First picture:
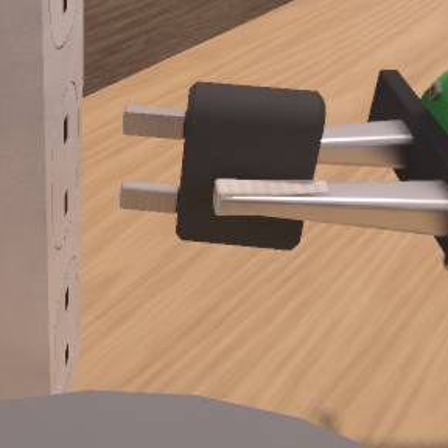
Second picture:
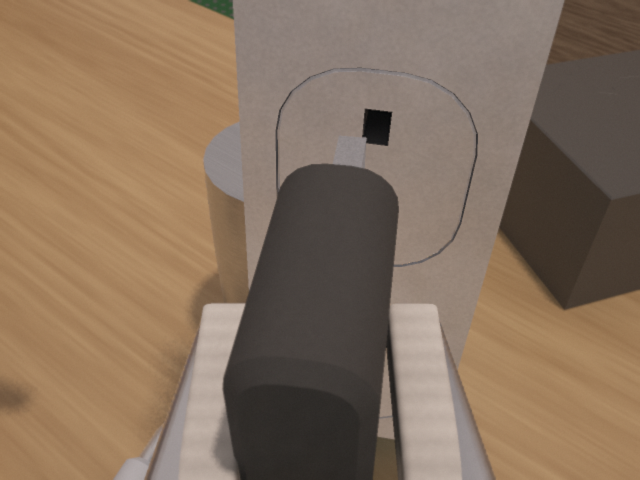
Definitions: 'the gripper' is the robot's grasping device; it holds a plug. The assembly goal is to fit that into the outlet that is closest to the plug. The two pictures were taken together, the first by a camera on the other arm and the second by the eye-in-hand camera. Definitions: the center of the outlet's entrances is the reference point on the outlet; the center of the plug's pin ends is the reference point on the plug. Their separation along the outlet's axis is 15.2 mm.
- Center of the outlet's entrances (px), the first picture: [66, 167]
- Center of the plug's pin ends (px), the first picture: [122, 158]
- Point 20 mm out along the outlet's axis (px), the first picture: [140, 174]
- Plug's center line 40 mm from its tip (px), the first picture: [277, 172]
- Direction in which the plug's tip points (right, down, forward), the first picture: [-0.99, -0.10, 0.07]
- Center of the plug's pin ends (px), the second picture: [350, 208]
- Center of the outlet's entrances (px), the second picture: [371, 178]
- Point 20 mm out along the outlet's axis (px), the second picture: [357, 255]
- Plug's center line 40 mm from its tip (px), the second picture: [311, 428]
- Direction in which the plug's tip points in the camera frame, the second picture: [0.14, -0.68, 0.72]
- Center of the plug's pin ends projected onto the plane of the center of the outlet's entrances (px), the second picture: [361, 153]
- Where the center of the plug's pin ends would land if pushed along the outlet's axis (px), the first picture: [64, 152]
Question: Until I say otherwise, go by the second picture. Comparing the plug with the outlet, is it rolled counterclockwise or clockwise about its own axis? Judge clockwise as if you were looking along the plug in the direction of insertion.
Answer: Counterclockwise
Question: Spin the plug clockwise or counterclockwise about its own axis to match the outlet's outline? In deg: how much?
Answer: Clockwise, 2°
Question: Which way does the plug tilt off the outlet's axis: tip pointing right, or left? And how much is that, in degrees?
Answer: Left, 1°
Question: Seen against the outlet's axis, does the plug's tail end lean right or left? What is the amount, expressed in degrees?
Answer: Right, 1°
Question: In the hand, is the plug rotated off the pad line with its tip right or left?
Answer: Right
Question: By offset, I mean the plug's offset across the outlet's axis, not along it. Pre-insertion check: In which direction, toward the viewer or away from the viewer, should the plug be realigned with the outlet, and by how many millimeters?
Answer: Away from the viewer, 5.1 mm
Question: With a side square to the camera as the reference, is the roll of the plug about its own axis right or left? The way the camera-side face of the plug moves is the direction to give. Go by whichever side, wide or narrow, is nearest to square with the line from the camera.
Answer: Left
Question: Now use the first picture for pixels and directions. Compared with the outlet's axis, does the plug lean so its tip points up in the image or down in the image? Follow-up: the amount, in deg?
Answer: Down, 1°
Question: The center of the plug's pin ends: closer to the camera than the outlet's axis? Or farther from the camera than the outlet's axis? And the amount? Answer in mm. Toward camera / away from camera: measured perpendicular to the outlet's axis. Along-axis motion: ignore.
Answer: Closer, 4.3 mm
